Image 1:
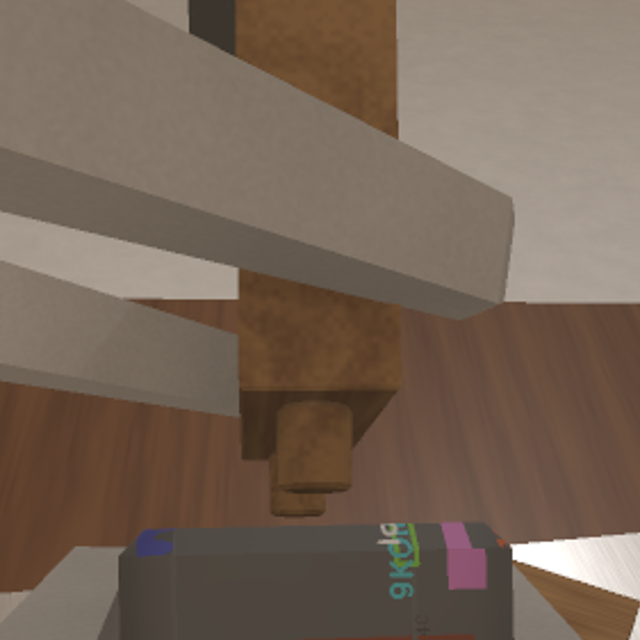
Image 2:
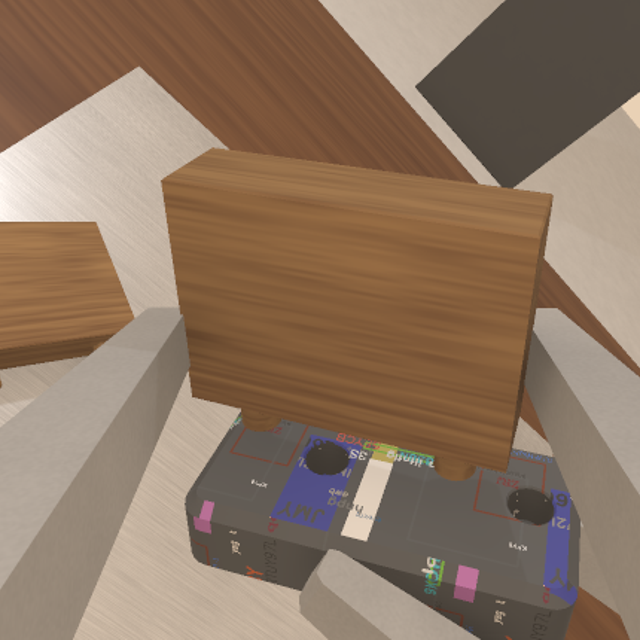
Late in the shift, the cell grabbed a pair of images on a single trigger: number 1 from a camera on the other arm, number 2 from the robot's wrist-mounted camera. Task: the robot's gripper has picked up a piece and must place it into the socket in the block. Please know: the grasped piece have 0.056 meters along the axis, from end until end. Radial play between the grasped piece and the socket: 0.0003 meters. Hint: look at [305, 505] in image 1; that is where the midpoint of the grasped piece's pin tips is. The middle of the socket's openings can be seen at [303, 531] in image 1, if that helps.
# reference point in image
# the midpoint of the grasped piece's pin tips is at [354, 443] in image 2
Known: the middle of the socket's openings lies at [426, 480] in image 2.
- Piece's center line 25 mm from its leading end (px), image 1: [303, 314]
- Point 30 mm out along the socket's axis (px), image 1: [297, 272]
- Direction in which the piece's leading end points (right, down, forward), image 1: [0.01, 1.00, -0.04]
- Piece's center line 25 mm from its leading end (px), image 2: [354, 341]
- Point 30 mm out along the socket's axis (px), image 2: [439, 360]
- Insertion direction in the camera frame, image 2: [-0.04, 0.85, 0.52]
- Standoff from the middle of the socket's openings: 4 mm
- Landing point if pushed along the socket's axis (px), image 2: [354, 456]
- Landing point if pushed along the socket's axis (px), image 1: [305, 533]
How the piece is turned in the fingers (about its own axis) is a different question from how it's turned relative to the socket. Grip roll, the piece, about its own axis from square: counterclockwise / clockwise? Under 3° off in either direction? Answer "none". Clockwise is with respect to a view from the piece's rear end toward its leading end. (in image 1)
Clockwise
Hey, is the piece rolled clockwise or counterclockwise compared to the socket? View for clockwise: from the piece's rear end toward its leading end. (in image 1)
Clockwise
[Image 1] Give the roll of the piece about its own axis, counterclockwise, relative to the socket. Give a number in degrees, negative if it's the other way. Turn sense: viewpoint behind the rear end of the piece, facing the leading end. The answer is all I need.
-3.3
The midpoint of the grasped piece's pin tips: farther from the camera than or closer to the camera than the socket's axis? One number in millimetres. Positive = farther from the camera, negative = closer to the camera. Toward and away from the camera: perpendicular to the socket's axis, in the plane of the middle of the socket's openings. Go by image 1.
16
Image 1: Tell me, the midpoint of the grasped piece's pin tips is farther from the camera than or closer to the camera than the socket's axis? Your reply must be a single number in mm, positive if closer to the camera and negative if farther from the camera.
-16
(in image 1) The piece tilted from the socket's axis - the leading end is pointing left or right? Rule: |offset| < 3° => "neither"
neither
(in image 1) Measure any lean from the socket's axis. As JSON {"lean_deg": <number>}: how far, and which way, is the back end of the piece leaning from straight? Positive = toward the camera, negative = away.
{"lean_deg": -1.9}
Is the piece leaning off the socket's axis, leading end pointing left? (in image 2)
No
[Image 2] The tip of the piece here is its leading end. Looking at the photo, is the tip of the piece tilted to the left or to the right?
To the right.
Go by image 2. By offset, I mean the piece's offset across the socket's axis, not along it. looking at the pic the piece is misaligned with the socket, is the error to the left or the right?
to the left
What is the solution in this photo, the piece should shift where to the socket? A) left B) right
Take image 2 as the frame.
B
